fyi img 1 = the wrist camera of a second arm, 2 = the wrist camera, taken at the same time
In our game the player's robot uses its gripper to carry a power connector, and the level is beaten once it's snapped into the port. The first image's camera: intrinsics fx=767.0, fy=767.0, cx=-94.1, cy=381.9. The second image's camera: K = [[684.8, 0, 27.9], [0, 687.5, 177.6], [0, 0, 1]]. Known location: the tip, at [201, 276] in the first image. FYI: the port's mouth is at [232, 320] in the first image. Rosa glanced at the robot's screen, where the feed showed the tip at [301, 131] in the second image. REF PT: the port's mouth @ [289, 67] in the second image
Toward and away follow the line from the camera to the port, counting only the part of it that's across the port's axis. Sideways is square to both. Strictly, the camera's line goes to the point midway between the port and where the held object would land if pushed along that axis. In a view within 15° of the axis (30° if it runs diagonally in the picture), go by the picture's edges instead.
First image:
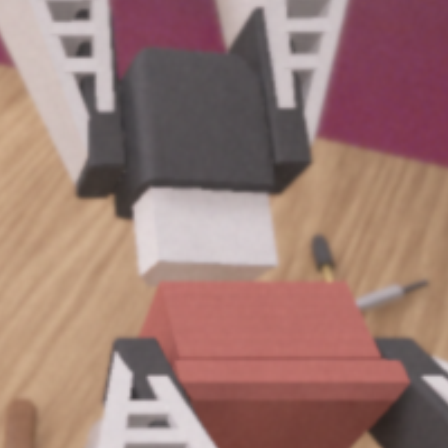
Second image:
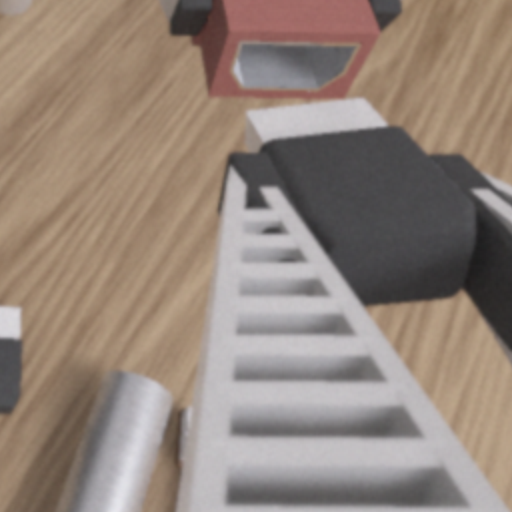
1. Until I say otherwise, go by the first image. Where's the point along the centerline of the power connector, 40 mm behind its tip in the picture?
[179, 96]
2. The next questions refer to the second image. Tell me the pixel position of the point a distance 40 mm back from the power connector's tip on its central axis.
[381, 249]
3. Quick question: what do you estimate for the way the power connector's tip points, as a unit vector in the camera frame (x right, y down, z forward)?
[0.00, -0.54, 0.84]
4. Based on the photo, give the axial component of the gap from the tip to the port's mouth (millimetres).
14.8 mm
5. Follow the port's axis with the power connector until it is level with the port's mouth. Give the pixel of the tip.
[288, 80]
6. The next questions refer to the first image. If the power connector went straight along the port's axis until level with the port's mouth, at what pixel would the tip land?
[219, 335]
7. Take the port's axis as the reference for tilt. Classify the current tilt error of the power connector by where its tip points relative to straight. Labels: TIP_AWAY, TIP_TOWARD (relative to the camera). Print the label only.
TIP_AWAY
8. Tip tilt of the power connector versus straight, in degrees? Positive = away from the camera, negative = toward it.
+20°
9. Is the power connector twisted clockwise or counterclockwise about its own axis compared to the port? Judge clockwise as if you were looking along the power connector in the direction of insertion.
Counterclockwise
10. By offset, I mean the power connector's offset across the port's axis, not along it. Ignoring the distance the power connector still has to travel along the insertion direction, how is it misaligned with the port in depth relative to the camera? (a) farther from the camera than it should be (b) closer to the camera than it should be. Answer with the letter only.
a
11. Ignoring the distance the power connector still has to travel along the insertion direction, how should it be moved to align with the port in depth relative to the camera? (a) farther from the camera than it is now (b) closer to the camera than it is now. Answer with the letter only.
b
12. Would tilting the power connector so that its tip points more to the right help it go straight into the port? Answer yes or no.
yes
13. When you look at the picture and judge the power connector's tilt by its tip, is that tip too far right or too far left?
The tip is too far left.
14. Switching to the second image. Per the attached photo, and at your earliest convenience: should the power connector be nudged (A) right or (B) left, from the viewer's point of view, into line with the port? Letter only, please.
A
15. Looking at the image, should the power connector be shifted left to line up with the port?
No
